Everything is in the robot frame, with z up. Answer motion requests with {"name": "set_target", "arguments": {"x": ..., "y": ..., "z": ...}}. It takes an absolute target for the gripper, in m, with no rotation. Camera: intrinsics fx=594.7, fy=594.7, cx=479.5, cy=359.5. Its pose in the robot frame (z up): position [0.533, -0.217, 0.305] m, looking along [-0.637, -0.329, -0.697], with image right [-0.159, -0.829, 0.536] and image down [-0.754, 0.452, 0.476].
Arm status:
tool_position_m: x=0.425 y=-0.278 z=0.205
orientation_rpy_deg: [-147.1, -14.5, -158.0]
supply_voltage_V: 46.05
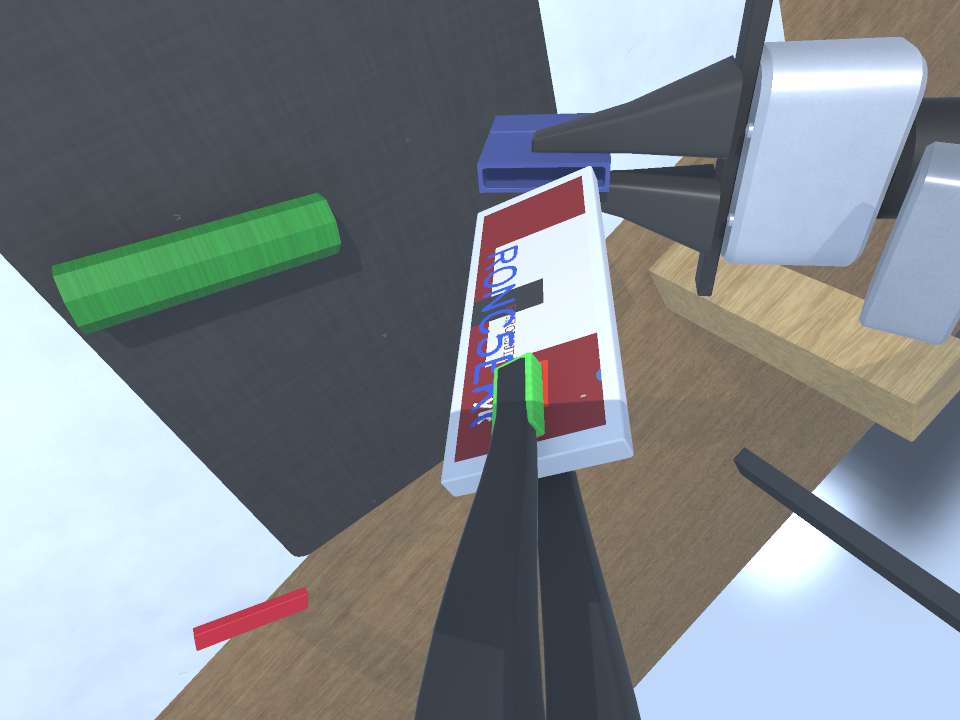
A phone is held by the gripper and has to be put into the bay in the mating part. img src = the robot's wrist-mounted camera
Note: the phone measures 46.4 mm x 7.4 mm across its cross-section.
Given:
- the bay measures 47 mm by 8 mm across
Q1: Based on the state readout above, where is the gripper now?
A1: x=0.425 y=-0.278 z=0.205
